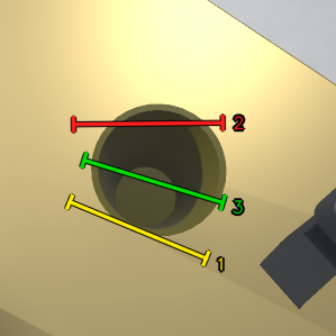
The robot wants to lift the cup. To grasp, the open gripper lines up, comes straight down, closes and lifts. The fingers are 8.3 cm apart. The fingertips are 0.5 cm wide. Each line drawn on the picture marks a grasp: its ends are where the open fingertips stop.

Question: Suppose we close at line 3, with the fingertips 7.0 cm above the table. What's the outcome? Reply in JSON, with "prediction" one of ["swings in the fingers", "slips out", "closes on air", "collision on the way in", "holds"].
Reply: {"prediction": "holds"}
